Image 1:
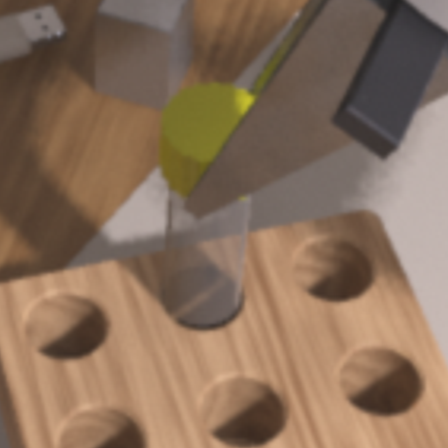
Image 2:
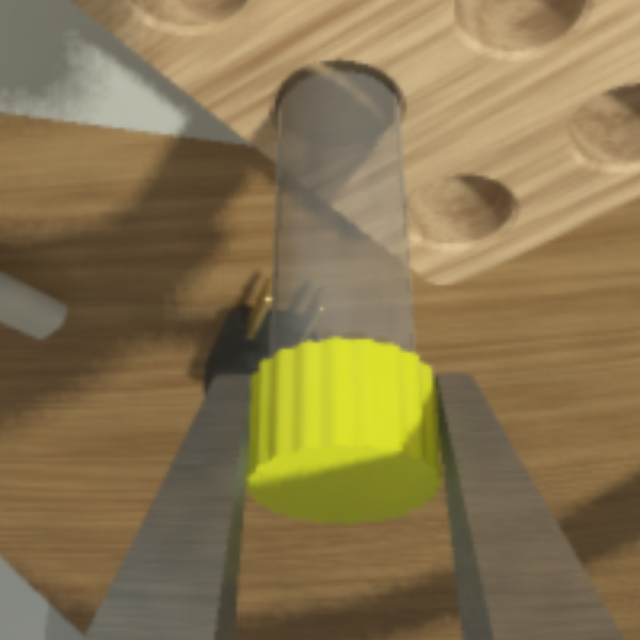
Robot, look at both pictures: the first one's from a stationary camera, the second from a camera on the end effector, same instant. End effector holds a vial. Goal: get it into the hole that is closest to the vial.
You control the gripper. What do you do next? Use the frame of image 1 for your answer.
It's lined up and straight, so slide it straight in.
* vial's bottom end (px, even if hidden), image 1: [201, 296]
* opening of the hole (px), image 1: [201, 295]
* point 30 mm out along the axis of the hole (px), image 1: [207, 220]
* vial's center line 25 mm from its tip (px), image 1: [206, 233]
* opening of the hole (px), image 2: [337, 109]
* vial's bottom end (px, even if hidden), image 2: [339, 110]
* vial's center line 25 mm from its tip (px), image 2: [341, 234]
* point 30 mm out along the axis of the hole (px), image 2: [339, 262]
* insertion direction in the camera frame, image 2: [0.00, -0.71, 0.70]
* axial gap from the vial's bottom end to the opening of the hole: 0.2 mm
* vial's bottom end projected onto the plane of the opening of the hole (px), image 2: [339, 109]
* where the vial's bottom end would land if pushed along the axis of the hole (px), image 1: [201, 296]
